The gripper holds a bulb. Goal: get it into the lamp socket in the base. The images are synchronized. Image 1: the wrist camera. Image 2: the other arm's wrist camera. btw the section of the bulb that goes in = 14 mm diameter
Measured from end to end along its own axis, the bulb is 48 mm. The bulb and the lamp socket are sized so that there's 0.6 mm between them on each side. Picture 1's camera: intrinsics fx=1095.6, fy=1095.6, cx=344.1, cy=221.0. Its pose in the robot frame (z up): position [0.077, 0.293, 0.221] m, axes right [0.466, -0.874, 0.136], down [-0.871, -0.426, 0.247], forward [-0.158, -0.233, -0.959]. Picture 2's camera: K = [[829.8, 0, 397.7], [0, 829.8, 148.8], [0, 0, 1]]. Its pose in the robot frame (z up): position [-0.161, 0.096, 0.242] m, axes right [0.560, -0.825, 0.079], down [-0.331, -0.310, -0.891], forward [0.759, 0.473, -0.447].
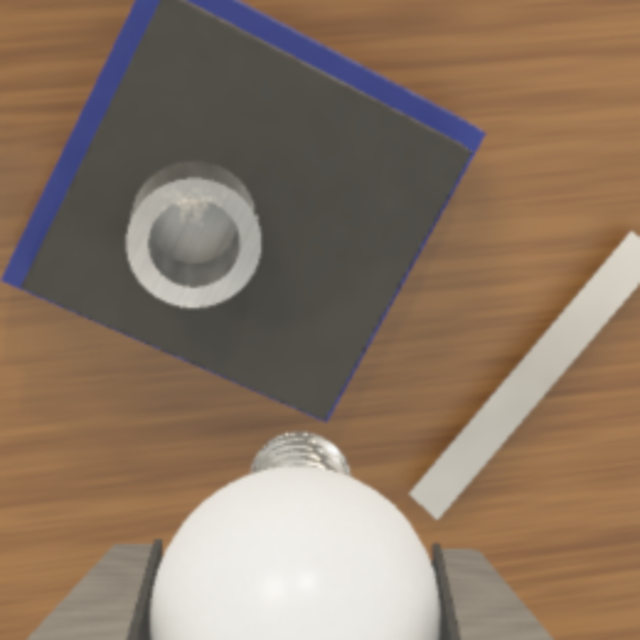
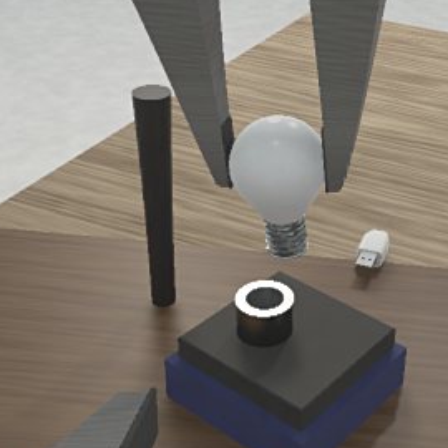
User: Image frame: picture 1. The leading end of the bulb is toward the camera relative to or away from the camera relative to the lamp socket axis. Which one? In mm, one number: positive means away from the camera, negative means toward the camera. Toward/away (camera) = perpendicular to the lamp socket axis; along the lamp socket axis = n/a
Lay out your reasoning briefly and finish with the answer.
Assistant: Picture 1: leading end at [299, 475], lamp socket at [194, 243]
Picture 2: leading end at [287, 249], lamp socket at [264, 298]
Let g be the gap along the axis, d the offset away from picture 1's camera, and s the offset to the right in picture 1
s ≈ 11.2 mm
In picture 1 it looks 32.2 mm out along the axis: 0.27 g + 0.96 d - 0.11 s = 32.2
In picture 2 it looks 16.0 mm out along the axis: 0.8 g - 0.6 d - 0.09 s = 16.0
Solving: g = 39.1 mm, d = 23.8 mm
Answer: 23.8
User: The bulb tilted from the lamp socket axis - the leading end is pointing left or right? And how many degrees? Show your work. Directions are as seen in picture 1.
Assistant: Leading end at [299, 475]
30 mm back along its center line: [296, 602]
If it were straight, that would be at [325, 601]
The difference has a component of 29.1 px left
At about 9.0 px/mm, that's 29.1 / 9.0 = 3.2 mm
Its tail end leans asin(3.2 / 30) = 6° that way, so its leading end points right
Answer: right, 6°
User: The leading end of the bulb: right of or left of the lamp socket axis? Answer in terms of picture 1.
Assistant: right
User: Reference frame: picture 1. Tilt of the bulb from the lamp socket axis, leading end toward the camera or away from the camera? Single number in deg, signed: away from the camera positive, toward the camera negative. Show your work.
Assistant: Leading end at [299, 475]
30 mm back along its center line: [296, 602]
If it were straight, that would be at [325, 601]
The difference has a component of 3.6 px toward the camera
At about 7.86 px/mm, that's 3.6 / 7.86 = 0.5 mm
Its tail end leans asin(0.5 / 30) = 1° that way, so its leading end points away from the camera
Answer: 1
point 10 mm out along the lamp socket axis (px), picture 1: [194, 260]
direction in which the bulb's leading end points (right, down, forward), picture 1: [-0.03, -0.24, 0.97]
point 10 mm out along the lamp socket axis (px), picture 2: [265, 276]
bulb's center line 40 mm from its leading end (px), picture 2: [276, 142]
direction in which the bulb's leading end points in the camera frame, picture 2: [0.03, 0.90, 0.43]
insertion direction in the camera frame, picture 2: [-0.08, 0.89, 0.45]
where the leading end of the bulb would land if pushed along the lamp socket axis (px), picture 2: [285, 340]
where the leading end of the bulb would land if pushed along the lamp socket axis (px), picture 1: [277, 368]
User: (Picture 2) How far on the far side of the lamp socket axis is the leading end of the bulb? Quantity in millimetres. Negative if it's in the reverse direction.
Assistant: -25.3
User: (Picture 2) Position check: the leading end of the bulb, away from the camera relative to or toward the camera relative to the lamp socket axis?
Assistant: toward
